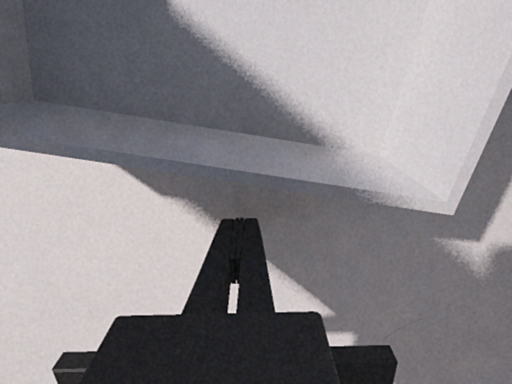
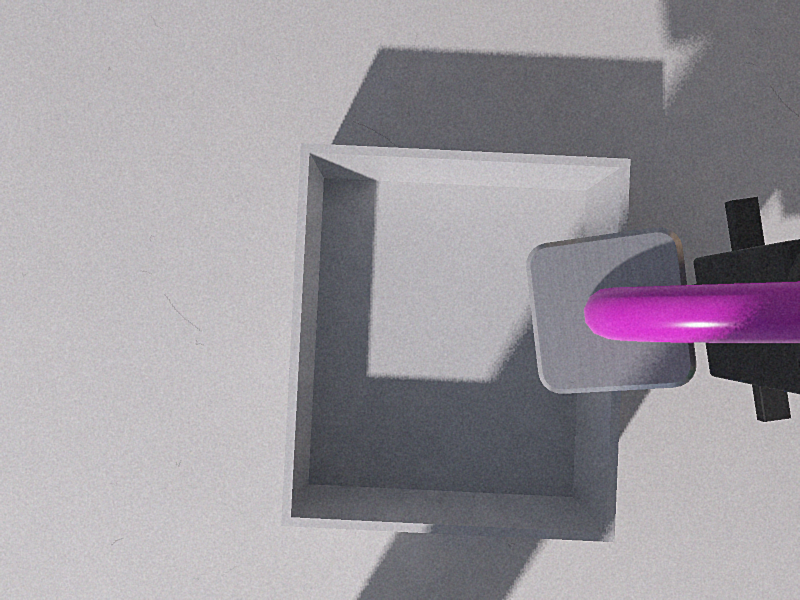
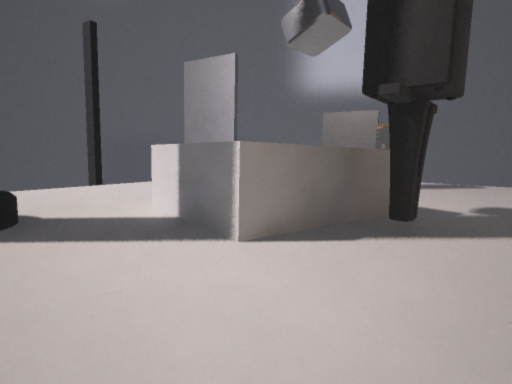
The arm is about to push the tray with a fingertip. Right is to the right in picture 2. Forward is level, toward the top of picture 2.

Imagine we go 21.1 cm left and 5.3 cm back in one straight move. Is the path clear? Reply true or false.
false
